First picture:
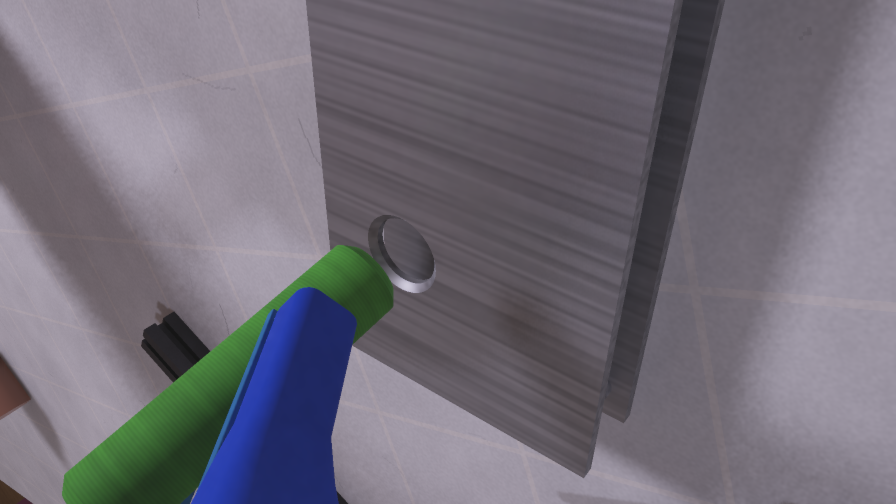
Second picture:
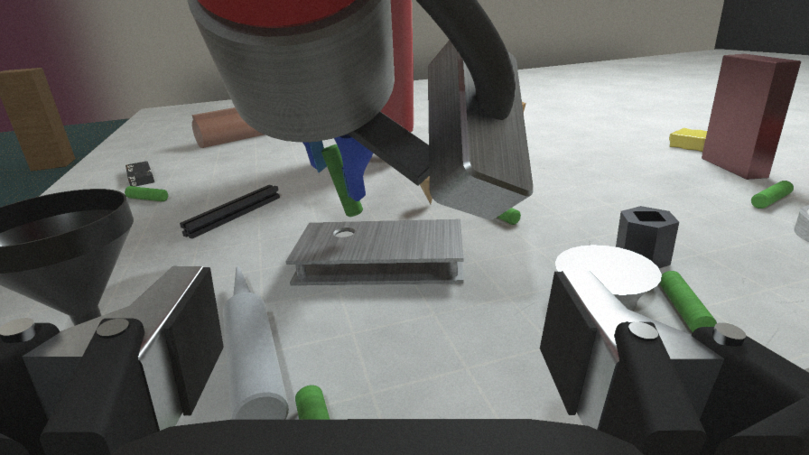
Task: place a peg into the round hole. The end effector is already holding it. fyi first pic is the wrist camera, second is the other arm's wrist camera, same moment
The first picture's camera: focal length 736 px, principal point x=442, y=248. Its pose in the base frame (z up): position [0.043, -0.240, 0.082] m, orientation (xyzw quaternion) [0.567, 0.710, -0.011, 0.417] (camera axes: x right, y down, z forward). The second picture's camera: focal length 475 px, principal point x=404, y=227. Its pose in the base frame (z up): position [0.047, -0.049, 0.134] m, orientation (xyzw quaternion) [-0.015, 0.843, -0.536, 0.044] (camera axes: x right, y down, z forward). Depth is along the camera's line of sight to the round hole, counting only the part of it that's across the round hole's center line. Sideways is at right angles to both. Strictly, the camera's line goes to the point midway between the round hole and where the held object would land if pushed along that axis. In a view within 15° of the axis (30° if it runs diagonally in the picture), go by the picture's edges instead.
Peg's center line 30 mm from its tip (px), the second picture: x=336, y=163
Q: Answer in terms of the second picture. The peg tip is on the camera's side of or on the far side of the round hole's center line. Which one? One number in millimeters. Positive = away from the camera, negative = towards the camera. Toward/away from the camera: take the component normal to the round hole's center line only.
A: -10
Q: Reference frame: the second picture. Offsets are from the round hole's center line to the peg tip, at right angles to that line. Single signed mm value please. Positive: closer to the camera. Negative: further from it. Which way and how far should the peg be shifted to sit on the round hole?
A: -10
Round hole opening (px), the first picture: x=400, y=254
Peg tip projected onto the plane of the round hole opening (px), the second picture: x=358, y=238
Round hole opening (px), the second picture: x=344, y=232
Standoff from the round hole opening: 15 mm
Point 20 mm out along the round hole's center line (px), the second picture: x=340, y=200
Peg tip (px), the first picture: x=371, y=270
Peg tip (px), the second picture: x=355, y=214
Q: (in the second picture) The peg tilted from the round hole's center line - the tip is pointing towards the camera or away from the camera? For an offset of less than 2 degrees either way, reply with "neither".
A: Towards
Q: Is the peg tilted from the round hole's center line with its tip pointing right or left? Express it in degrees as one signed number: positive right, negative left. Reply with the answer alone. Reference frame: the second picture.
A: 14.2
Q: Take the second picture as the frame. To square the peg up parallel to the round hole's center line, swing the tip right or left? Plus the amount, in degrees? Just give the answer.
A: Left, 14.2 degrees
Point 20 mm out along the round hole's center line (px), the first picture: x=302, y=325
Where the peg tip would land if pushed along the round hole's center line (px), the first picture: x=444, y=218
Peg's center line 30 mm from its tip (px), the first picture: x=168, y=449
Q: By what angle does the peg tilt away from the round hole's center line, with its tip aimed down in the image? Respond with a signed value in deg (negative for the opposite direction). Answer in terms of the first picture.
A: -5.4
